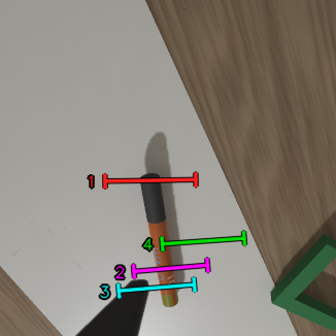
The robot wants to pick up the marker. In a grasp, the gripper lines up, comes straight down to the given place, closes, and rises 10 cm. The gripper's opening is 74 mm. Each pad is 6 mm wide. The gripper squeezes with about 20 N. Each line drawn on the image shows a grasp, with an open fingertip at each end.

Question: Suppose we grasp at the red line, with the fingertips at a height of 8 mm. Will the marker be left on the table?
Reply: No
